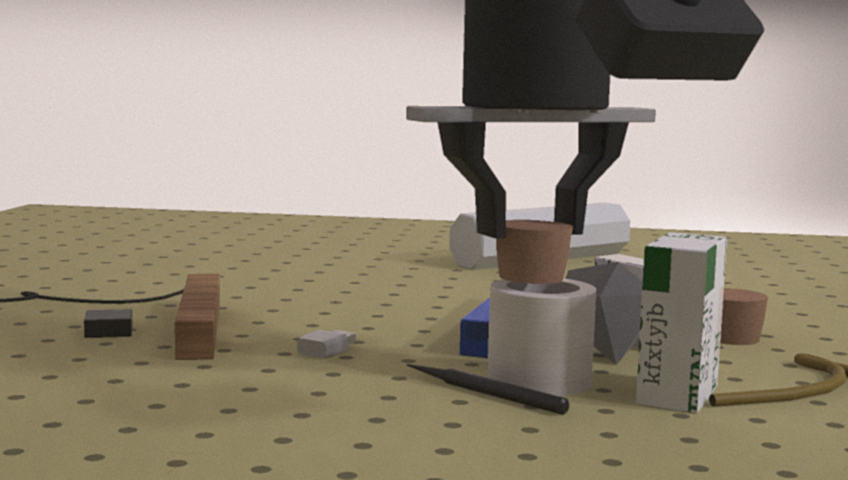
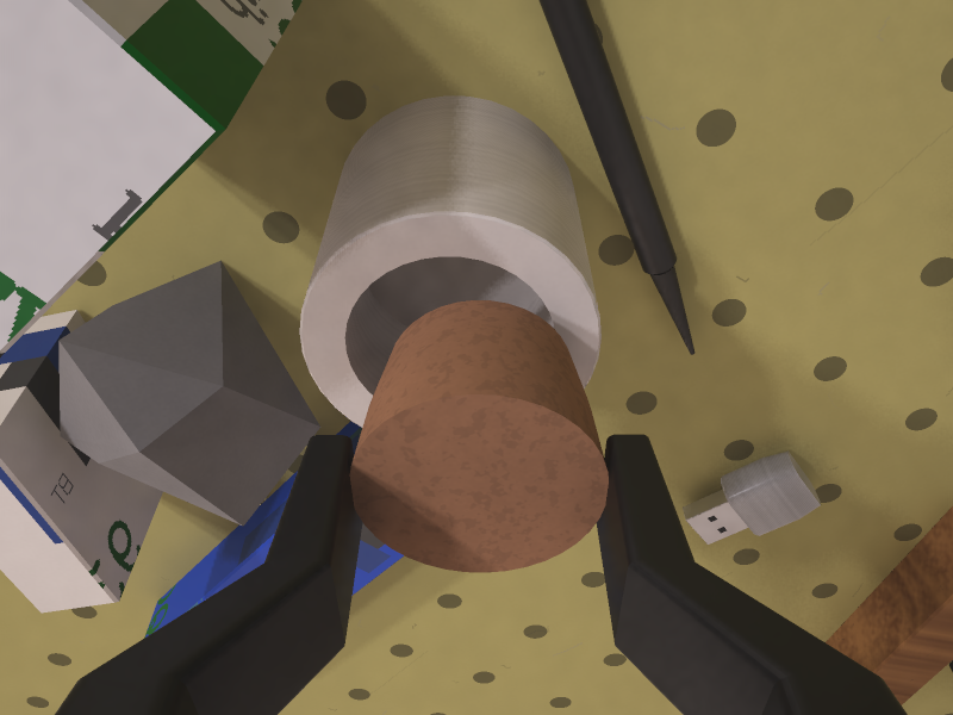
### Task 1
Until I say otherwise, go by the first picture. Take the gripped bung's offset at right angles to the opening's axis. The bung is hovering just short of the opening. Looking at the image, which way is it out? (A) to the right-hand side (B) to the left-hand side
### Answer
B
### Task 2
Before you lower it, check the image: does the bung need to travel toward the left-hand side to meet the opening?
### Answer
No
